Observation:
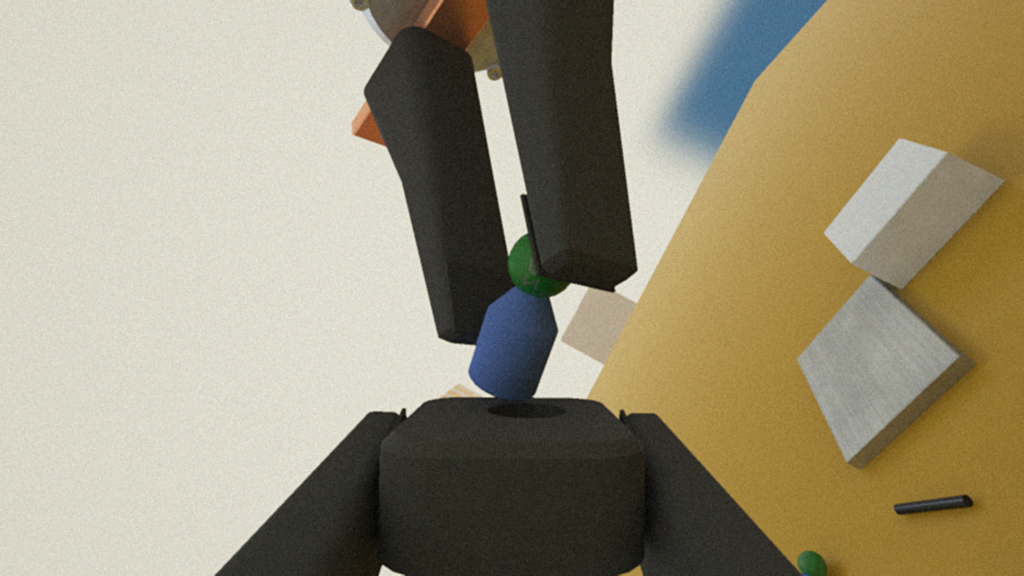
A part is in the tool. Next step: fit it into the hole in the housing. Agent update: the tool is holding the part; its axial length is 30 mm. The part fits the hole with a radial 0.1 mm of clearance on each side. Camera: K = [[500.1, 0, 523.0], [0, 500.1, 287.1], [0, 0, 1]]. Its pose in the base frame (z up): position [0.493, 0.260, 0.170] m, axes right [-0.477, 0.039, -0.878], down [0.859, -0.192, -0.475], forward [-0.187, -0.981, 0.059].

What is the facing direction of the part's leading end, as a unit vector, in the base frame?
[0.88, -0.46, -0.15]
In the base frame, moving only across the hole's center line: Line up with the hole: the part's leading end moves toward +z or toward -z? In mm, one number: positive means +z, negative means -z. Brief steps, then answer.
Move to the right ≈ 4.5 mm, along [-0.47, 0.02, -0.88]
Move further from the camera ≈ -8.0 mm, along [-0.13, -0.99, 0.05]
z: 4.5 × -0.88 + -8.0 × 0.05 = -4.4 mm
So: -4.4
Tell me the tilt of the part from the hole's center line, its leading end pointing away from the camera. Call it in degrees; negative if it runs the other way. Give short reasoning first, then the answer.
If it were straight, the part would be seen about 83° from end-on
It's seen about 63° from end-on
Its back end leans 83 - 63 = 20° nearer to the camera, so its leading end points further from the camera
So: +20
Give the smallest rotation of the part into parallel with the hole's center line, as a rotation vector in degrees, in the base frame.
[12, 17, 17]
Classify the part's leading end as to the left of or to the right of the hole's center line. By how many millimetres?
left, 4.5 mm
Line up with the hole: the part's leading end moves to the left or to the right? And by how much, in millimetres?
right, 4.5 mm
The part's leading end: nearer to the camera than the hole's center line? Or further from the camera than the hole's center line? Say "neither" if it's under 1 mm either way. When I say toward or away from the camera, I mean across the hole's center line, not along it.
further
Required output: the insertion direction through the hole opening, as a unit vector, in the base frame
[0.87, -0.13, -0.47]
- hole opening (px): (526, 410)
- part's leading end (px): (501, 381)
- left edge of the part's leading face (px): (470, 372)
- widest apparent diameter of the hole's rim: 80 px
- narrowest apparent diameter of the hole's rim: 15 px
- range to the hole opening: 8.7 cm
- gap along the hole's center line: 3.7 mm
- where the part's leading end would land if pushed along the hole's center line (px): (501, 402)
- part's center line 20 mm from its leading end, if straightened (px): (503, 274)
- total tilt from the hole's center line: 27°
